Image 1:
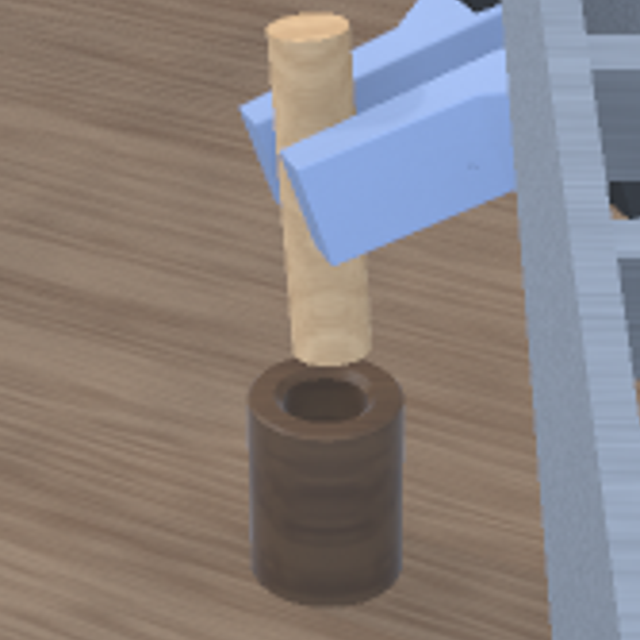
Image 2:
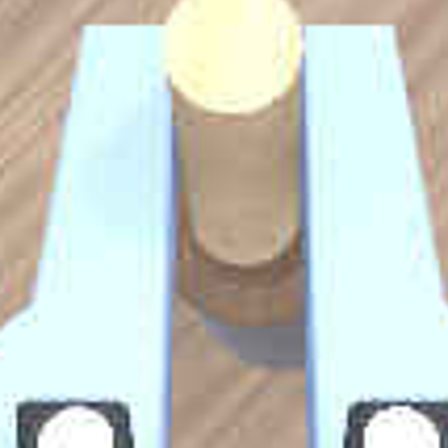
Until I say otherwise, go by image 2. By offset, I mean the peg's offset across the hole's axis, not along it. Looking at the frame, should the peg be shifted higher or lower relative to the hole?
Higher
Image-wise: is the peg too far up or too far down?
Too far down
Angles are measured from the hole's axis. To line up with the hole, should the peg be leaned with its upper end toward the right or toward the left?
Its upper end should be leaned toward the left.
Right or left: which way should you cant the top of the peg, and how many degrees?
Left, 6 degrees
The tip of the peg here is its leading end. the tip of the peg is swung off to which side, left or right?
left
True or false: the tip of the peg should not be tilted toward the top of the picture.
False
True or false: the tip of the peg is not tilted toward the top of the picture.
True
